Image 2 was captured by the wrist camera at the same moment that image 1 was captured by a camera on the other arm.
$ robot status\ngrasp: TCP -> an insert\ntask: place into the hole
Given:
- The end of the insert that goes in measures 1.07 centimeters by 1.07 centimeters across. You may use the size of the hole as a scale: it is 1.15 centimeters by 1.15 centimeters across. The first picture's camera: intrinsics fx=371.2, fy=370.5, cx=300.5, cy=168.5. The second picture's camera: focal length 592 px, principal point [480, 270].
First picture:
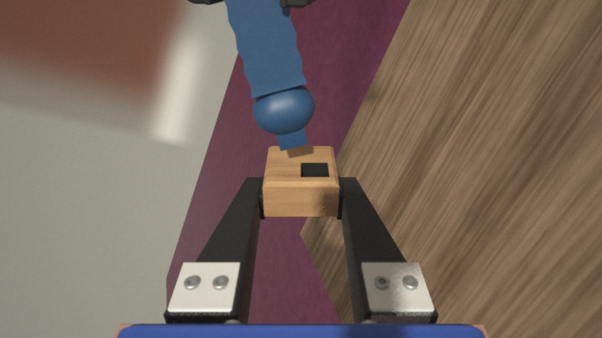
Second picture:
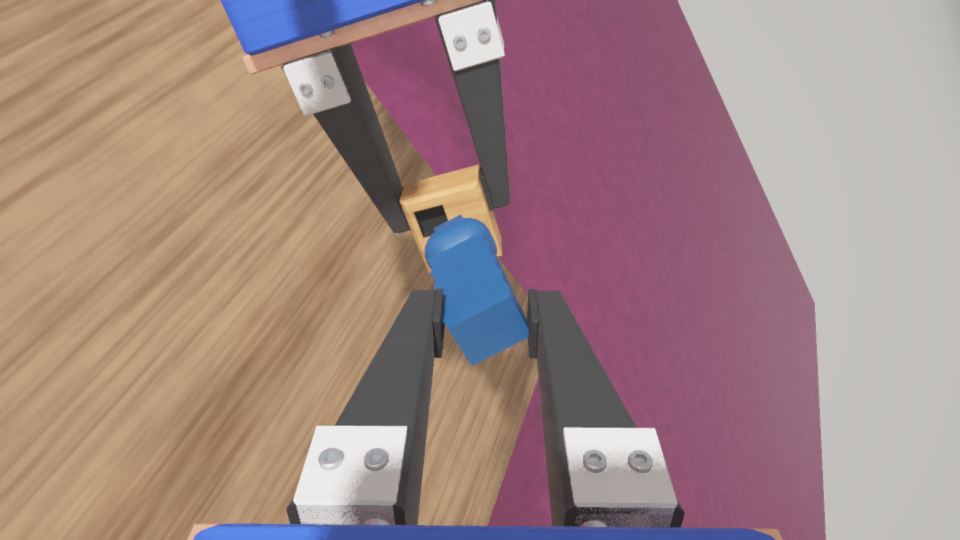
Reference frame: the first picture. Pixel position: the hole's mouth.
[314, 169]
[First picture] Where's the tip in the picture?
[292, 142]
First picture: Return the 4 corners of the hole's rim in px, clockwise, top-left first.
[300, 162], [327, 162], [329, 176], [300, 176]
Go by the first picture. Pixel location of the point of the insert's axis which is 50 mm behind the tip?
[257, 8]
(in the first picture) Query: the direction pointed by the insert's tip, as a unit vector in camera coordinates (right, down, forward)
[0.22, 0.83, 0.51]
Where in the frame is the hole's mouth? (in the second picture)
[432, 221]
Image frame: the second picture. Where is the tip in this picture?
[454, 232]
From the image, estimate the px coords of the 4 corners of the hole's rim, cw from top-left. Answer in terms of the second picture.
[413, 212], [442, 204], [452, 230], [423, 238]
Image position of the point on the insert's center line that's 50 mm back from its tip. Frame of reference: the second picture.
[481, 308]
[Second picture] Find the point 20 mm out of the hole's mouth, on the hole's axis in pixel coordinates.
[428, 249]
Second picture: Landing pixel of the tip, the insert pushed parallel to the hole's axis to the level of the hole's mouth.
[455, 215]
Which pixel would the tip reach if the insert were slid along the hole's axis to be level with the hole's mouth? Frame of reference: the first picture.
[292, 169]
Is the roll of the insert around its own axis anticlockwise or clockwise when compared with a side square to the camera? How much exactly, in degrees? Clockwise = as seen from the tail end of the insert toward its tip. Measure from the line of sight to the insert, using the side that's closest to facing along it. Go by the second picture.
Anticlockwise, 8.3°
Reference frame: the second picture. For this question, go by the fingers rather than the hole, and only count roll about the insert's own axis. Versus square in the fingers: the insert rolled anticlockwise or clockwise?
Anticlockwise
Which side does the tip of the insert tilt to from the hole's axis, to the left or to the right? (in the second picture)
Left
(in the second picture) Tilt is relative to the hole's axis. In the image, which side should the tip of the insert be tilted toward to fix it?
Right
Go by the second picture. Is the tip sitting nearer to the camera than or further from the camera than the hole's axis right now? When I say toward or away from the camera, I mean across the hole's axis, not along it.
Nearer
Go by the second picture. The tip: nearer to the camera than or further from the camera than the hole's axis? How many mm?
Nearer, 4 mm
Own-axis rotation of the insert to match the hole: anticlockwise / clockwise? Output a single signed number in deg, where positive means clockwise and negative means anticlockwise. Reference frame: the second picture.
8.6
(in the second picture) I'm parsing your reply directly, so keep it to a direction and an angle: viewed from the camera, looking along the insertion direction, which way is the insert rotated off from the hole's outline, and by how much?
counterclockwise 8.6°
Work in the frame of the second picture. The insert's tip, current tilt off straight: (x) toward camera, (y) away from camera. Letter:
y
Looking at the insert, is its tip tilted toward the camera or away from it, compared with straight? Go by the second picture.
away
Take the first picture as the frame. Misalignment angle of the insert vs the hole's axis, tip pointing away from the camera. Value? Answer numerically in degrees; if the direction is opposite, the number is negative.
0.7
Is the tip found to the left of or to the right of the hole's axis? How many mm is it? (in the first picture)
Left, 9 mm
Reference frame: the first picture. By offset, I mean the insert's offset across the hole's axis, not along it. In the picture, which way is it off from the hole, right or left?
left
